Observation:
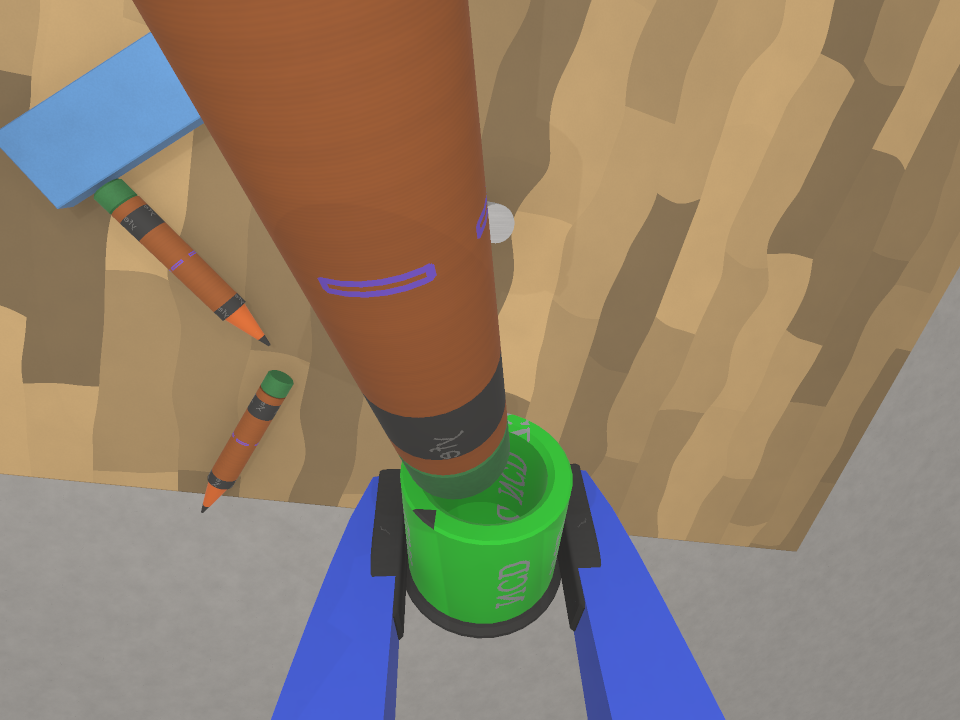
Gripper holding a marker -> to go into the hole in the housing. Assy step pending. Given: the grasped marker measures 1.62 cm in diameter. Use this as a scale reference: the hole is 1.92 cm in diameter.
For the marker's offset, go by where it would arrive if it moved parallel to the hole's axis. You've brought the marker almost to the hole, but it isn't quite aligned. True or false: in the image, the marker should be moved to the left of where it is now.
False
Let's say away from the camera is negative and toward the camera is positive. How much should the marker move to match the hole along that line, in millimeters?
+1 mm
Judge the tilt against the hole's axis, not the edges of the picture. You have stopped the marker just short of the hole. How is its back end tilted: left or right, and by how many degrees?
Left, 6°
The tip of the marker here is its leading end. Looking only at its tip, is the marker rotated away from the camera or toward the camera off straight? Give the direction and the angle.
Away from the camera, 20°
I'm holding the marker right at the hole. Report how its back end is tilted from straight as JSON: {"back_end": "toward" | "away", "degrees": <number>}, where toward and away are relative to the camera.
{"back_end": "toward", "degrees": 20}
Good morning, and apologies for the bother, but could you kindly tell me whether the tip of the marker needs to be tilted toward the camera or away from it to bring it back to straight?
Toward
